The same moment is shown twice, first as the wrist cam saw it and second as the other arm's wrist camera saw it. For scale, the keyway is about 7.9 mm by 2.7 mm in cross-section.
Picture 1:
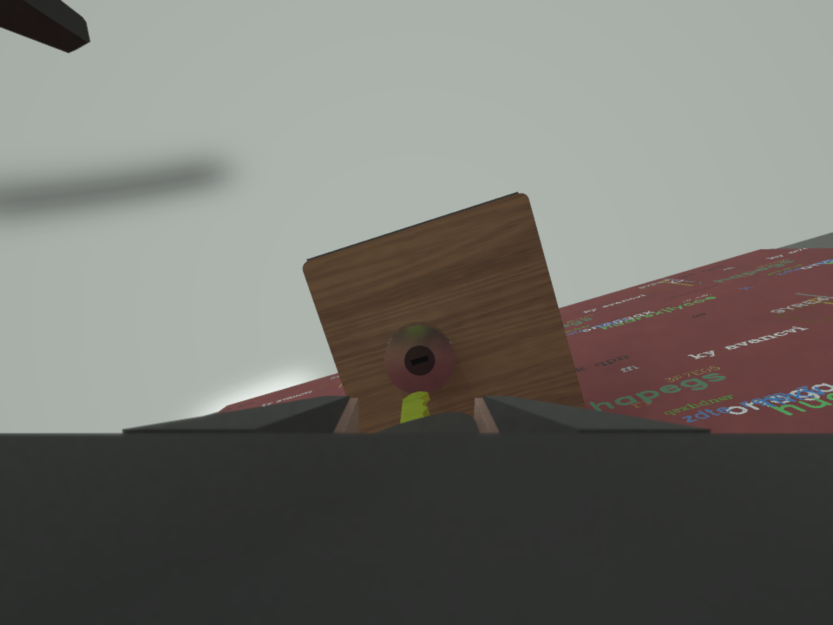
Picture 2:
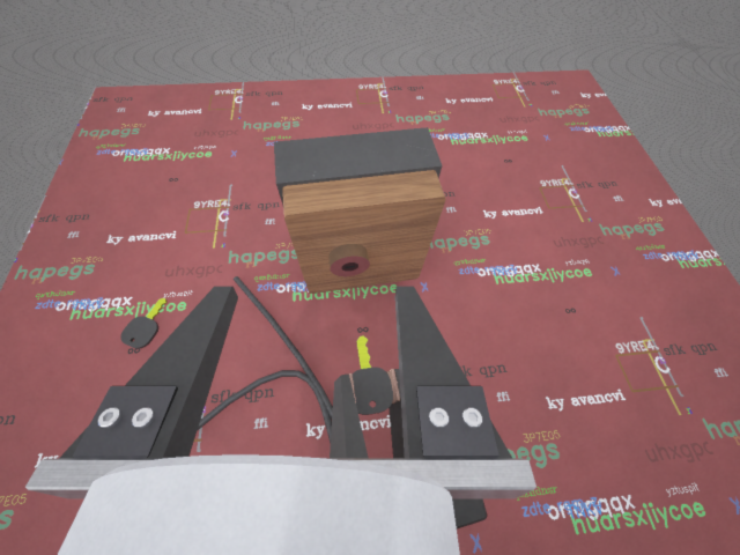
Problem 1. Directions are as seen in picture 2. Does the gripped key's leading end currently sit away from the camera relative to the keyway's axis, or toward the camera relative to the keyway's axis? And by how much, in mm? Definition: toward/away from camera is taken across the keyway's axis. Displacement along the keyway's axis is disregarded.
toward, 4 mm

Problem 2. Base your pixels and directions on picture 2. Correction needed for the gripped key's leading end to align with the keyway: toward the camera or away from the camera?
away

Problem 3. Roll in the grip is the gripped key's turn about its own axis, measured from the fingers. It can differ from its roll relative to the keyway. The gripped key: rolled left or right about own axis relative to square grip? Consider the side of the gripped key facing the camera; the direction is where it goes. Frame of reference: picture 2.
left
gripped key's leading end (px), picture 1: [416, 396]
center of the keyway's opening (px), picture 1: [419, 360]
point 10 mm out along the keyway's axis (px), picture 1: [419, 366]
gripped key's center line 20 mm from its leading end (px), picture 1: [416, 423]
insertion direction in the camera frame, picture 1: [0.00, -0.13, 0.99]
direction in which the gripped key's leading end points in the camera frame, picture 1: [0.00, -0.13, 0.99]
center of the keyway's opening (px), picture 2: [350, 266]
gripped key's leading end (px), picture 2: [361, 336]
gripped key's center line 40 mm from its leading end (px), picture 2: [371, 397]
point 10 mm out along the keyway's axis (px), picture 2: [351, 278]
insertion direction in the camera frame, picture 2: [-0.17, -0.87, 0.45]
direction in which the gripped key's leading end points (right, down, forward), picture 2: [-0.17, -0.88, 0.45]
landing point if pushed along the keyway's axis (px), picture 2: [349, 264]
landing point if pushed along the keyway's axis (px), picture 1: [416, 352]

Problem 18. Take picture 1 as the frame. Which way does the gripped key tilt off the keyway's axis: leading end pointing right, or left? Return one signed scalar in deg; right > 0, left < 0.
0

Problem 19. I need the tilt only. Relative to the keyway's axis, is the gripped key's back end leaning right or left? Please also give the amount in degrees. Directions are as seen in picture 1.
0°
